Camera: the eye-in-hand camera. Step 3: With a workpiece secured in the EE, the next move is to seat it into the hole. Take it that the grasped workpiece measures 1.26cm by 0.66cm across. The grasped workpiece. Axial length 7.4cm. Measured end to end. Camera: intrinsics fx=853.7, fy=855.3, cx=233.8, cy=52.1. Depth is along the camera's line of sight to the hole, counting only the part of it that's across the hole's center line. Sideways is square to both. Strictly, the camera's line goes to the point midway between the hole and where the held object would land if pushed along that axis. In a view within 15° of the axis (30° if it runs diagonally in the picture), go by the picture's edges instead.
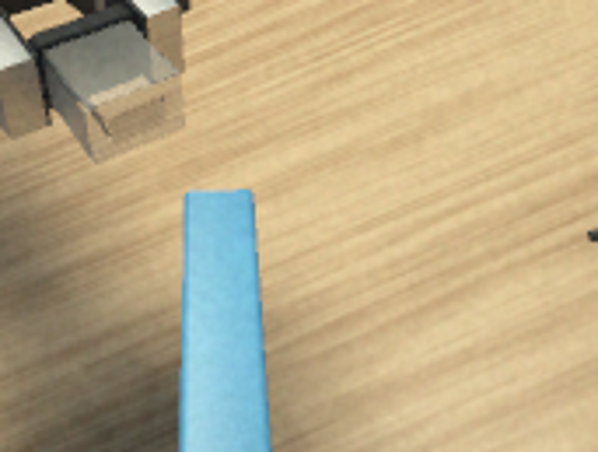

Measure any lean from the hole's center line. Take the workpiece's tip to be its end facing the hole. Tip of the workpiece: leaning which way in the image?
Right

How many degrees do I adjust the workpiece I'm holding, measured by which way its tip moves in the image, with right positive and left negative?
-27.1°

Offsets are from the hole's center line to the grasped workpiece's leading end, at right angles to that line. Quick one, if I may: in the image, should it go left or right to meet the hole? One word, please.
left
